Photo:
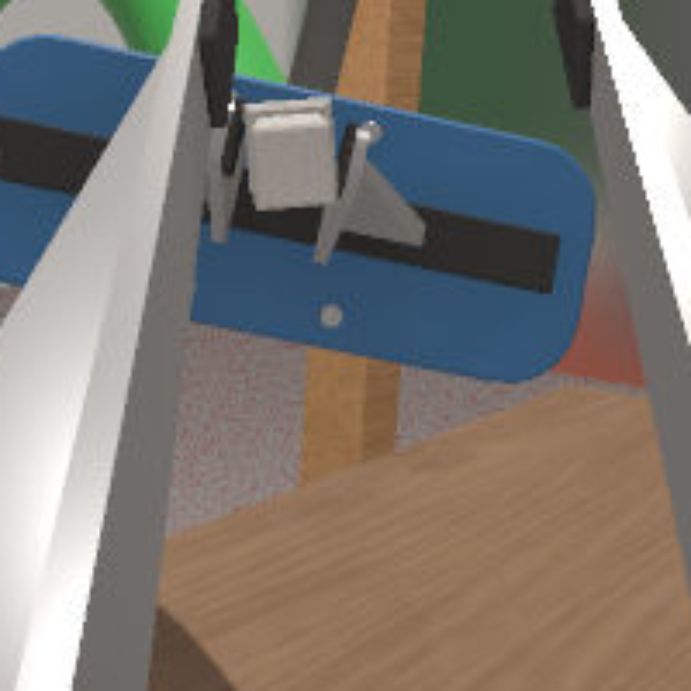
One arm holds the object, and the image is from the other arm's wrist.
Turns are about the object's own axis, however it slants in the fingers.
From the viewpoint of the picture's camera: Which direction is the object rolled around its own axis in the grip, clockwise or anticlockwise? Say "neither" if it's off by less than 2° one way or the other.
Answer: anticlockwise
